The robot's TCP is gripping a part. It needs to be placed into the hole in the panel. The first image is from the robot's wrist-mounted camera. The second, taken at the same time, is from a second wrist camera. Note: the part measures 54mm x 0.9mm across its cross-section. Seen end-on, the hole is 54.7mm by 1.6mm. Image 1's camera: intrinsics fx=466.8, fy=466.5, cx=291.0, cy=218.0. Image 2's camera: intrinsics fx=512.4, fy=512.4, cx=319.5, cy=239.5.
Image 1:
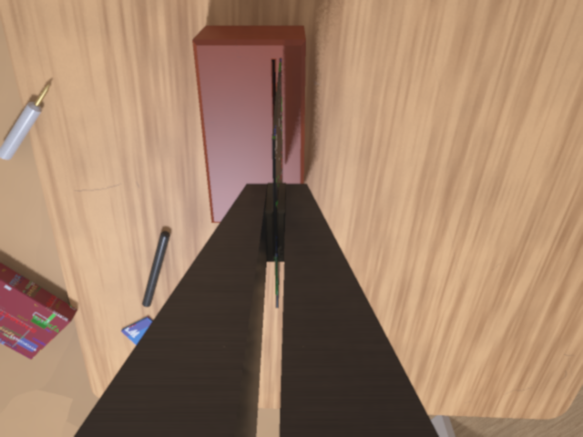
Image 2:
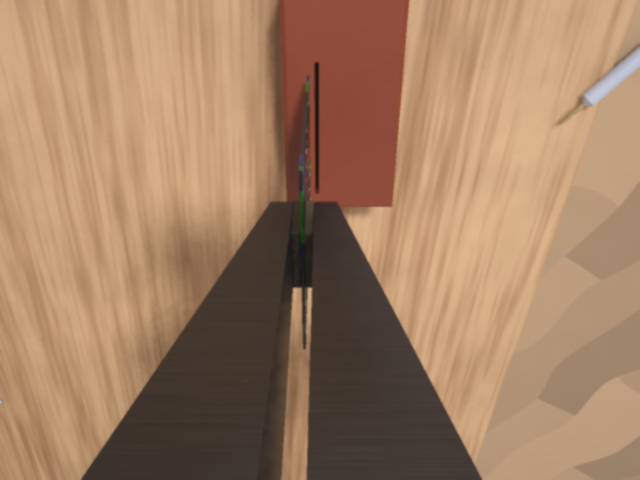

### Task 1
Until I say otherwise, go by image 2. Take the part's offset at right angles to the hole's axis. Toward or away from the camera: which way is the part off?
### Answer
Away from the camera
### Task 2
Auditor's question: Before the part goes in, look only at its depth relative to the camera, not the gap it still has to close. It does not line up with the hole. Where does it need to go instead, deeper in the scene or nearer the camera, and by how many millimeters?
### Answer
Nearer the camera, 2.7 mm
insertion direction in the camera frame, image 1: [0.00, -0.52, 0.85]
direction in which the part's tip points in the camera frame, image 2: [0.00, -0.52, 0.85]
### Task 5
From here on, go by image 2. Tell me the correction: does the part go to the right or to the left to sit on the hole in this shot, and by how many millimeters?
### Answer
To the right, 3.0 millimeters
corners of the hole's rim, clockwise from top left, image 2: [314, 64], [318, 64], [319, 192], [315, 192]
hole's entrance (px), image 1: [274, 122]
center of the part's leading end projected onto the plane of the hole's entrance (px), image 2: [309, 139]
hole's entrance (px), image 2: [316, 133]
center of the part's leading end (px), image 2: [309, 145]
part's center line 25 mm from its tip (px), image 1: [280, 145]
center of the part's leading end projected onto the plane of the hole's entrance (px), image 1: [281, 117]
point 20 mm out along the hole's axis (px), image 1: [273, 139]
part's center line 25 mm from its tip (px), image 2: [307, 171]
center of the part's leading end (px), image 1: [281, 122]
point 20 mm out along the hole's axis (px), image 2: [316, 151]
